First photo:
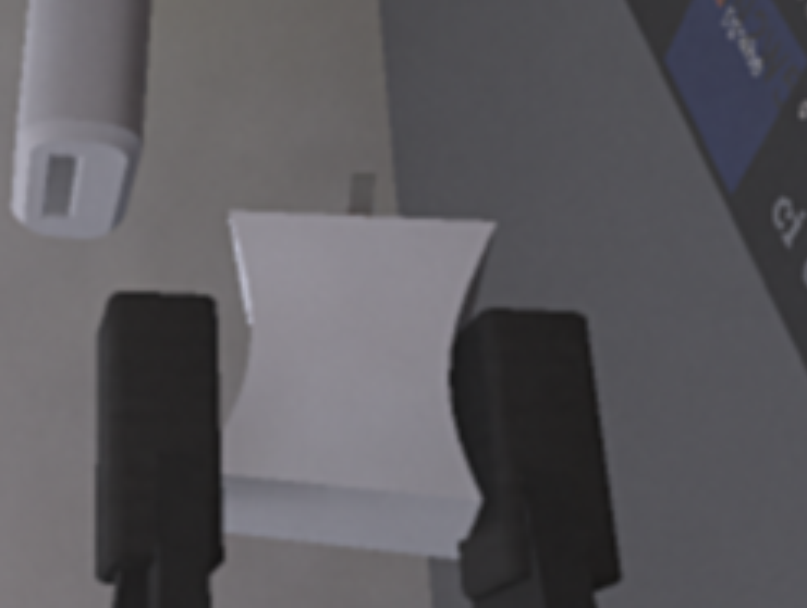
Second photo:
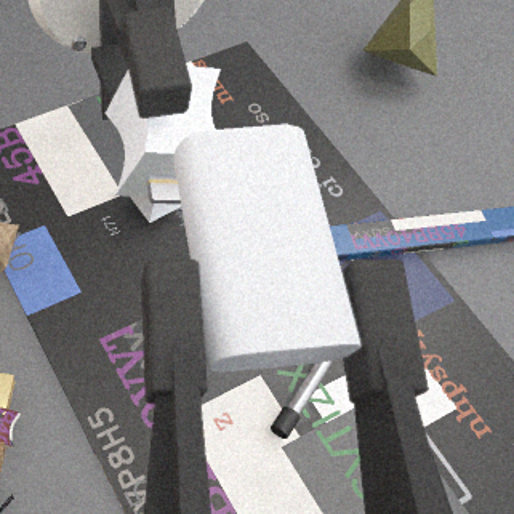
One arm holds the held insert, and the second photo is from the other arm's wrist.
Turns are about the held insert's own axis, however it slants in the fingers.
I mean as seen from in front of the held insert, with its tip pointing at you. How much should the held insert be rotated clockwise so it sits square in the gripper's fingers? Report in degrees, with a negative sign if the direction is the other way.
-16

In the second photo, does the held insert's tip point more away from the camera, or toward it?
Toward

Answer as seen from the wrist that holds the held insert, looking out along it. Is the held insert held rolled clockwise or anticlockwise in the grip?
Anticlockwise
